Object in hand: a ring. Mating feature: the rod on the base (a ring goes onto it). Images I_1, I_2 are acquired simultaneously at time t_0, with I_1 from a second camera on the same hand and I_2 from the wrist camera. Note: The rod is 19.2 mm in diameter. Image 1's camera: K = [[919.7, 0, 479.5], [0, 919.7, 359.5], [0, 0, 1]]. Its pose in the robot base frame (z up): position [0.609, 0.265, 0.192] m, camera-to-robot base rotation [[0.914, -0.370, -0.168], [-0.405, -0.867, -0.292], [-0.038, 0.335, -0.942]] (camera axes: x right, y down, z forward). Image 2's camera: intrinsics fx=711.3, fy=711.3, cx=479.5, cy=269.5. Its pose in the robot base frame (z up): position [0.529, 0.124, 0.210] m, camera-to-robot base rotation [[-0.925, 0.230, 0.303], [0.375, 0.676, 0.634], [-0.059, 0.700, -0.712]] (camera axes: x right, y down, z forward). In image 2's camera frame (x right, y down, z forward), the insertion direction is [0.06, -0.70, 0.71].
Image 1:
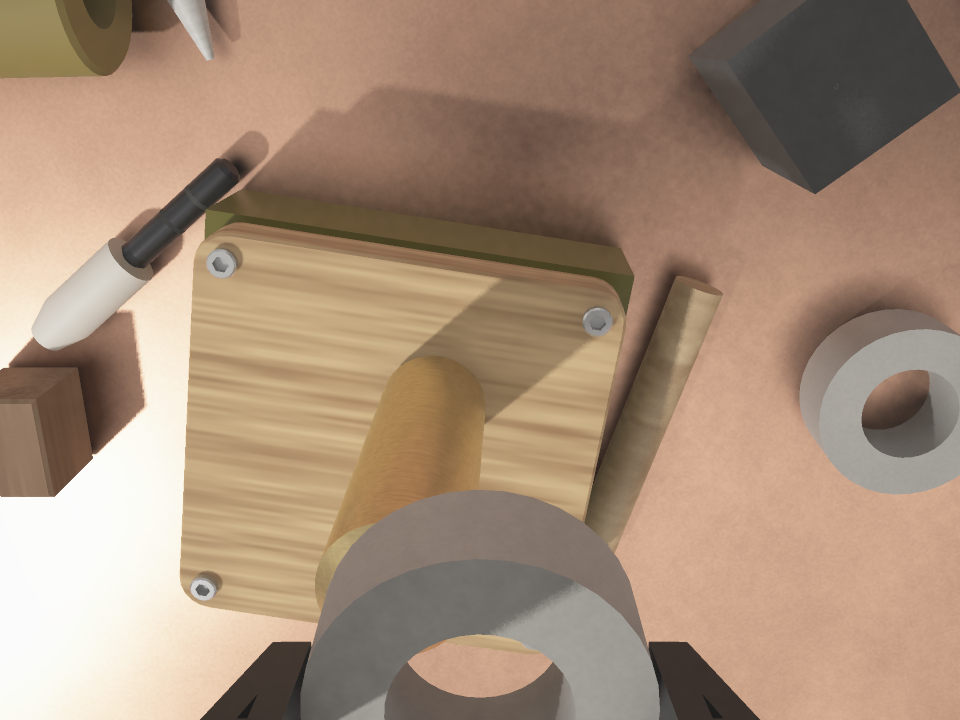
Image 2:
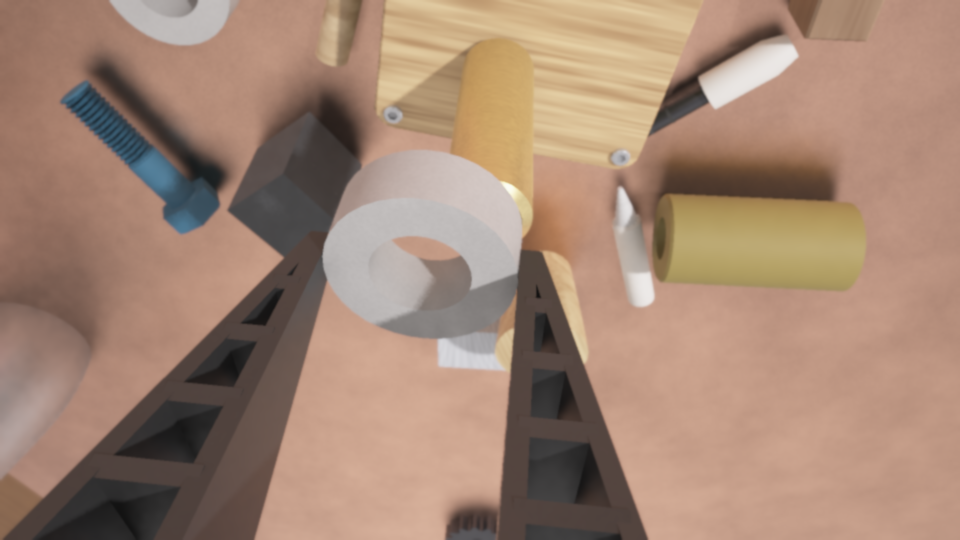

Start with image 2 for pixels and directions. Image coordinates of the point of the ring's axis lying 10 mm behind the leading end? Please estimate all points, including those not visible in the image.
(423, 258)
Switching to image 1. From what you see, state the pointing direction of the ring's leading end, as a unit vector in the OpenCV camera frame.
[0.00, -0.34, 0.94]
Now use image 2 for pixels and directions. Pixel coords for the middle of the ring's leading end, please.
(431, 225)
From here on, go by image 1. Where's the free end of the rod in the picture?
(390, 600)
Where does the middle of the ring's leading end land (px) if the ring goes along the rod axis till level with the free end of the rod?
(481, 611)
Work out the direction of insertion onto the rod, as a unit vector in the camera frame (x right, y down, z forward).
[0.04, -0.33, 0.94]
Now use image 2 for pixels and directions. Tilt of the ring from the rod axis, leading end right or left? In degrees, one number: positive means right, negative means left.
2
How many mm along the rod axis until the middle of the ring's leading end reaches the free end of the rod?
3.4 mm
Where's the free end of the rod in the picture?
(486, 222)
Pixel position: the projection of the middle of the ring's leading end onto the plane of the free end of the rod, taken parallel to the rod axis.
(432, 214)
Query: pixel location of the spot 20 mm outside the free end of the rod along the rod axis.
(480, 292)
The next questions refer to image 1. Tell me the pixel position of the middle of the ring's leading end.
(480, 629)
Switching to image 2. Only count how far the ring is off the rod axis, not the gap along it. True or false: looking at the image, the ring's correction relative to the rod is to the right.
True
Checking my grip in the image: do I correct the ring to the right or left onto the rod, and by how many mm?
Right, 11.1 mm
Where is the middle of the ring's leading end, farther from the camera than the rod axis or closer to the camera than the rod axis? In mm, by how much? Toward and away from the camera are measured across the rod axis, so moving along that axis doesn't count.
closer, 0.4 mm
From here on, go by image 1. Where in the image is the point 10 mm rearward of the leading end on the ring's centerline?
(480, 686)
